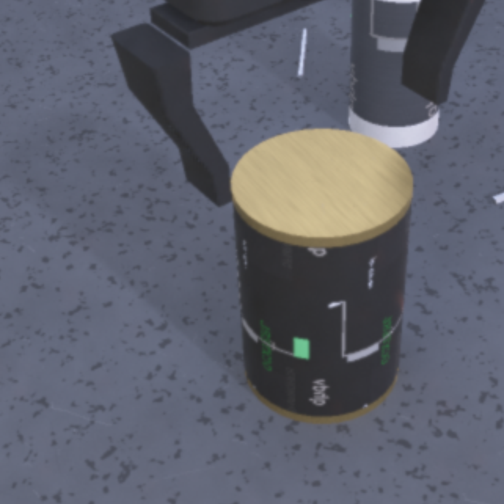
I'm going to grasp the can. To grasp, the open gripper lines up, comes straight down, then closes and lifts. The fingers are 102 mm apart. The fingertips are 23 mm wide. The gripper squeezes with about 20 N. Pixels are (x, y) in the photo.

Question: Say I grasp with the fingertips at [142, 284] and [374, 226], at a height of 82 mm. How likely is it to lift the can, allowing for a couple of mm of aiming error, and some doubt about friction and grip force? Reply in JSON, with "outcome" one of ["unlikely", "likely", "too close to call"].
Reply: {"outcome": "unlikely"}
